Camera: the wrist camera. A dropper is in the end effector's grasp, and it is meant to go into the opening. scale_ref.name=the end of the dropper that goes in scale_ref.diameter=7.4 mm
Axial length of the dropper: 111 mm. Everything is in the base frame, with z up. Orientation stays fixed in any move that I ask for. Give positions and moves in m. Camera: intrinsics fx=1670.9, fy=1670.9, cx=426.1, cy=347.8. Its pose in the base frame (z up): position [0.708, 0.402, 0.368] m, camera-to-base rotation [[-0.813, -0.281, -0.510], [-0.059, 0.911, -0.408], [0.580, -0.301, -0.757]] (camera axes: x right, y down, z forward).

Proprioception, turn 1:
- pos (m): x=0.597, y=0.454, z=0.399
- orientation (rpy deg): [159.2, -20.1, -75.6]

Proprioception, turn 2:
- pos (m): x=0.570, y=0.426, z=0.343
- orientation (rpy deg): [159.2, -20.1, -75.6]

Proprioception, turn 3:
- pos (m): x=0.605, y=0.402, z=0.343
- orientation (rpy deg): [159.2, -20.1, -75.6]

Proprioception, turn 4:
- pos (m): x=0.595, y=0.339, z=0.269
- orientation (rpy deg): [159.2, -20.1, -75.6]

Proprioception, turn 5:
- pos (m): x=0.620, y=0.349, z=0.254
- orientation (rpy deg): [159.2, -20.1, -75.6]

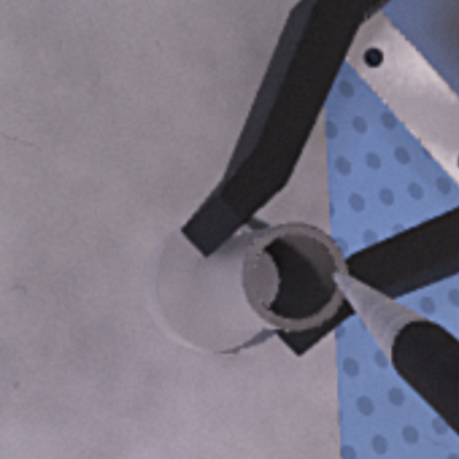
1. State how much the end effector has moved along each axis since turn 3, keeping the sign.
x=0.015, y=-0.053, z=-0.089
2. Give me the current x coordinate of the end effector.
0.620 m
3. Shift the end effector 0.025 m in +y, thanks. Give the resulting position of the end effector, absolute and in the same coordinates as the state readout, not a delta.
x=0.620, y=0.374, z=0.254
